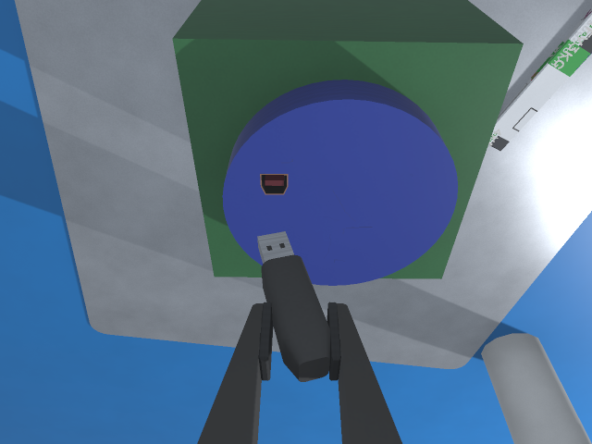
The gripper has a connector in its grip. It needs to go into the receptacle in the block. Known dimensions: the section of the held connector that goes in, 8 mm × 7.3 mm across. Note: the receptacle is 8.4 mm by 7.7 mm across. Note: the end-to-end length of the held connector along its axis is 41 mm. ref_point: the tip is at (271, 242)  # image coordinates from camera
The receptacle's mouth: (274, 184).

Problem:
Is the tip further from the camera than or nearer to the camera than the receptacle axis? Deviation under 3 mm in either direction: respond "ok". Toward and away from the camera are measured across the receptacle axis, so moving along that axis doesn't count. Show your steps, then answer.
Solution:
Tip at (271, 242), receptacle at (274, 184)
Gap along the axis ≈ 28.2 mm
Pushed straight in, it lands at (276, 184)
Its miss has a component of 0.4 px further from the camera
Scale that way ≈ 2.43 px/mm
Offset = 0.4 / 2.43 = 0.2 mm
So: ok

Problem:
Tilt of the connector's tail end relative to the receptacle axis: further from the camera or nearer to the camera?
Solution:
Nearer

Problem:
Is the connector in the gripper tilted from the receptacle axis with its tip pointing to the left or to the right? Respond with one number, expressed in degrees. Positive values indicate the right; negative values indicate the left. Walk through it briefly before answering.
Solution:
Tip at (271, 242)
30 mm back along its center line: (300, 328)
If it were straight, that would be at (265, 332)
The difference has a component of 34.9 px to the right
At about 4.35 px/mm, that's 34.9 / 4.35 = 8.0 mm
Its tail end leans asin(8.0 / 30) = 15° that way, so its tip points to the left
So: -15

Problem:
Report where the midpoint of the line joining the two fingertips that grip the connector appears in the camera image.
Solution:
(299, 313)

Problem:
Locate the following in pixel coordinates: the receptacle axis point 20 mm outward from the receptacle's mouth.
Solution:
(271, 223)

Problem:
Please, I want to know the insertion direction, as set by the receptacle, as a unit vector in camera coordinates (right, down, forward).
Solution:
[0.00, -0.64, 0.77]

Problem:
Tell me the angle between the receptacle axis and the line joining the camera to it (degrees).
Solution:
35°

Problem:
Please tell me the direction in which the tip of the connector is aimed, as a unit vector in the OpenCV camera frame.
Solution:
[-0.27, -0.62, 0.74]

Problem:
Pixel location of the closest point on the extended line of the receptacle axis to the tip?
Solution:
(269, 242)

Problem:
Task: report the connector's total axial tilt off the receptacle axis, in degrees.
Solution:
16°
